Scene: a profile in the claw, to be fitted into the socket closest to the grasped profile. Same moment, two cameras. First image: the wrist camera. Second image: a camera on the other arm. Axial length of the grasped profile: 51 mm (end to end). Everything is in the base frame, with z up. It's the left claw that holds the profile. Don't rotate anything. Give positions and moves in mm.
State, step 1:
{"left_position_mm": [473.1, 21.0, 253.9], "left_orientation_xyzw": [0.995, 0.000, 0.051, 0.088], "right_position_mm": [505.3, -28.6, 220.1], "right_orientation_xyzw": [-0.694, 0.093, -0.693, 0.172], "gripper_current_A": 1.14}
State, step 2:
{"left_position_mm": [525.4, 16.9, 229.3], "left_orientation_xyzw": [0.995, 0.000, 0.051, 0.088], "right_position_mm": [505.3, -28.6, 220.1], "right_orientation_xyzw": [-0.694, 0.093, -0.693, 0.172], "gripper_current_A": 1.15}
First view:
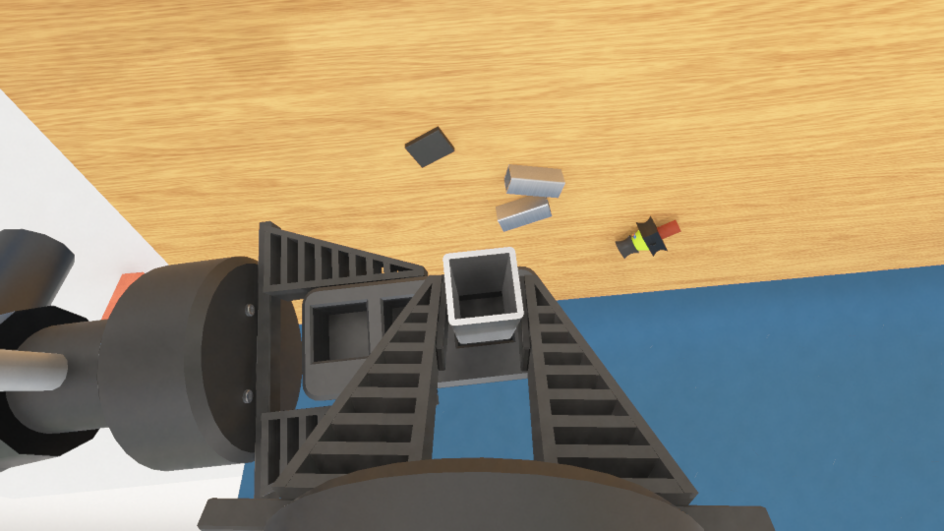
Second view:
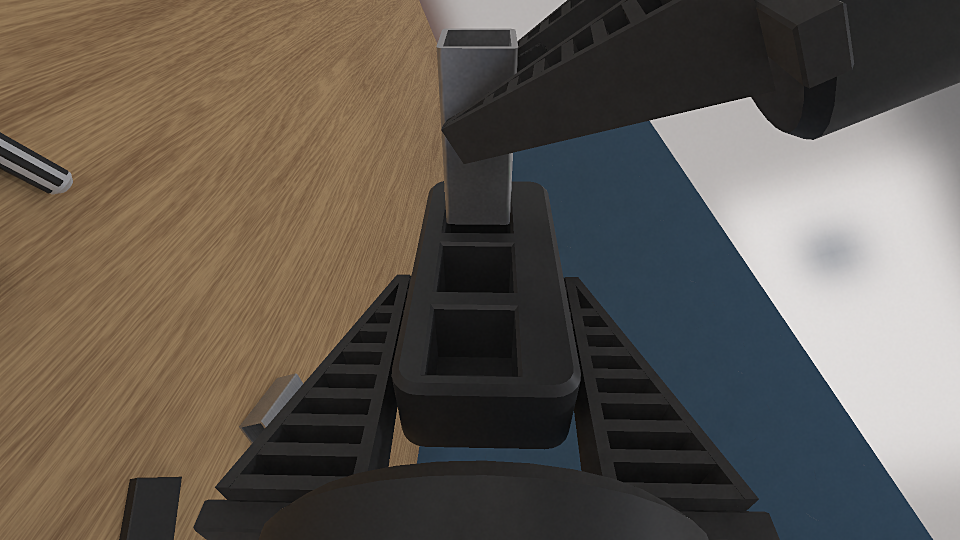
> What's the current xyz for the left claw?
[525.4, 16.9, 229.3]
